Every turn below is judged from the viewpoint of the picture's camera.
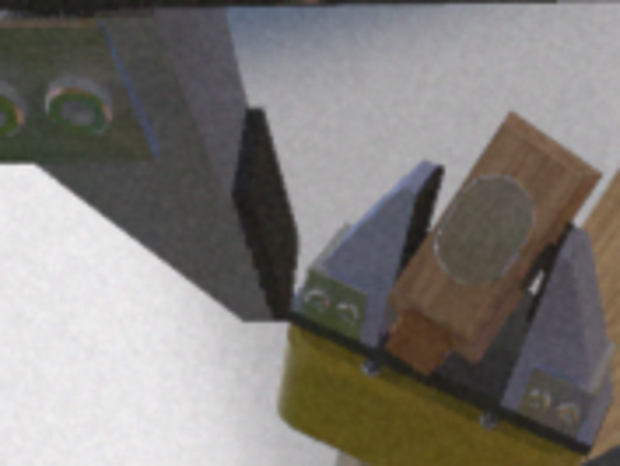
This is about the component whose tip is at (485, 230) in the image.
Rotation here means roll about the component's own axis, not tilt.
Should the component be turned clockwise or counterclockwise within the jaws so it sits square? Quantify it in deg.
counterclockwise, 10°

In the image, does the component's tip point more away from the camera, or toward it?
toward
